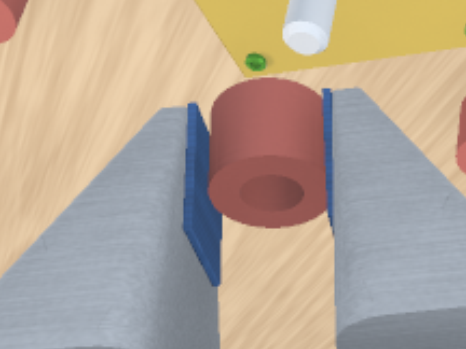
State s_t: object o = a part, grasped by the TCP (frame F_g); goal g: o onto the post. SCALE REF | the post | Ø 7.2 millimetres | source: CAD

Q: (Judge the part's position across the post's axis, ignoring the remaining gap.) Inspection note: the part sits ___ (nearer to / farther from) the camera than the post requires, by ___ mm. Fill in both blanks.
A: Farther from, 2.9 mm
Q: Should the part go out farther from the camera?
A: No
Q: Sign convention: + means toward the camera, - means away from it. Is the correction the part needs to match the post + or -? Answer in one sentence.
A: The correction is +.
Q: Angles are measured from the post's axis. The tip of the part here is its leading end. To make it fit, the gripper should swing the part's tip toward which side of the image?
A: Right
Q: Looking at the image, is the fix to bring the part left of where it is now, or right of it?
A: The fix is to bring it right.
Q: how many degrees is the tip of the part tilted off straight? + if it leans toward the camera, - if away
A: -3°
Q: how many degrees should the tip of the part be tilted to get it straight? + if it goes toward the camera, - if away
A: +3°
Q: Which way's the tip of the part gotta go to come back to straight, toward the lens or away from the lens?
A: Toward
